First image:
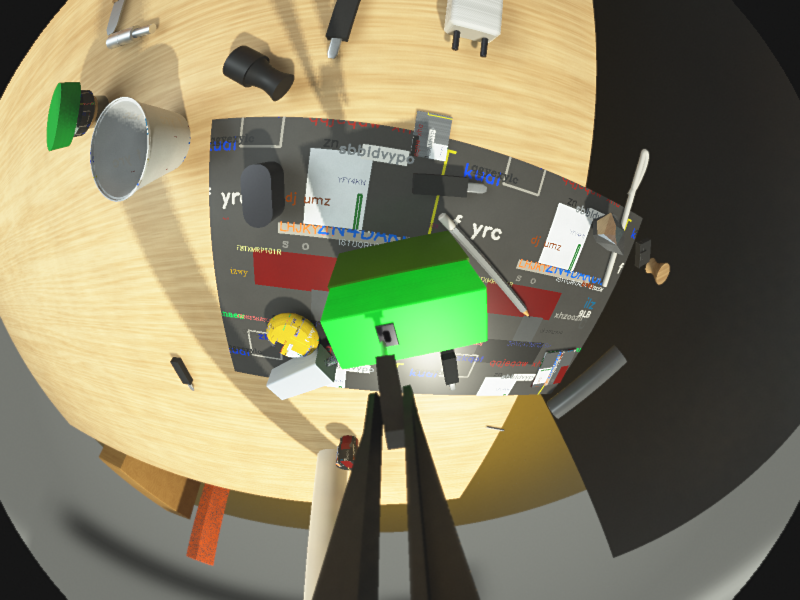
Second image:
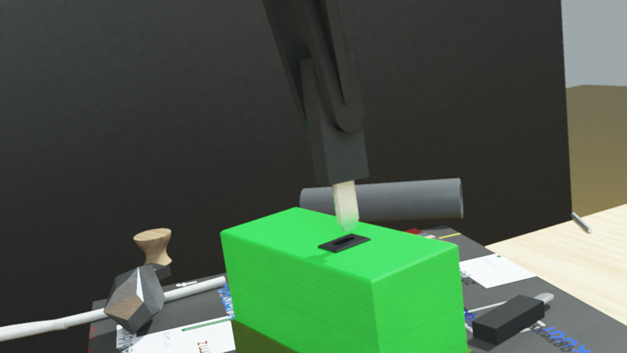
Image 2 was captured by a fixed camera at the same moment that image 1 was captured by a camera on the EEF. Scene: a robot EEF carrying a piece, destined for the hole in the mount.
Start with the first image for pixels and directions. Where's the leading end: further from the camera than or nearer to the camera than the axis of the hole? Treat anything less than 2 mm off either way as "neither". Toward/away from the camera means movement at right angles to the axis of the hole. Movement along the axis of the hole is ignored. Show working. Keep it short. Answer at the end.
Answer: The first image: leading end at (382, 343), hole at (387, 336)
The second image: leading end at (349, 229), hole at (344, 241)
Let g be the gap along the axis, d the offset away from the first image's camera, and s the offset to the right in the first image
s ≈ -2.3 mm
In the first image it looks 3.3 mm out along the axis: 0.62 g + 0.78 d + 0.01 s = 3.3
In the second image it looks 3.2 mm out along the axis: 0.95 g + 0.14 d + 0.28 s = 3.2
Solving: g = 3.9 mm, d = 1.2 mm
Final answer: neither
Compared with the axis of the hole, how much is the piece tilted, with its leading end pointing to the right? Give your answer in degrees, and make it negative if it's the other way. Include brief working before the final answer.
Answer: Leading end at (382, 343)
50 mm back along its center line: (396, 433)
If it were straight, that would be at (386, 432)
The difference has a component of 10.6 px to the right
At about 2.82 px/mm, that's 10.6 / 2.82 = 3.8 mm
Its tail end leans asin(3.8 / 50) = 4° that way, so its leading end points to the left
Final answer: -4
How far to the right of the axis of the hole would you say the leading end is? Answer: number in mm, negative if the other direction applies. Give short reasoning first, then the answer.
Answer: Leading end at (382, 343), hole at (387, 336)
Gap along the axis ≈ 3.8 mm
Pushed straight in, it lands at (382, 338)
Its miss has a component of 4.6 px to the left
Scale that way ≈ 2.03 px/mm
Offset = 4.6 / 2.03 = 2.3 mm
Final answer: -2.3
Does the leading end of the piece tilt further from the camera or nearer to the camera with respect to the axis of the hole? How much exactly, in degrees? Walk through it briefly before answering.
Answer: Leading end at (382, 343)
50 mm back along its center line: (396, 433)
If it were straight, that would be at (386, 432)
The difference has a component of 1.8 px further from the camera
At about 1.42 px/mm, that's 1.8 / 1.42 = 1.3 mm
Its tail end leans asin(1.3 / 50) = 1° that way, so its leading end points nearer to the camera
Final answer: 1° nearer
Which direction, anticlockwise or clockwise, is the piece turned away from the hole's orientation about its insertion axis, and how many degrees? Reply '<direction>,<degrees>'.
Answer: clockwise,8
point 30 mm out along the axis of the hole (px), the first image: (389, 381)
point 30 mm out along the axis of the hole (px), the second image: (331, 146)
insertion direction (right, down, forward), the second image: [0.13, 0.97, 0.22]
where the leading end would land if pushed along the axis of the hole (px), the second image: (350, 241)
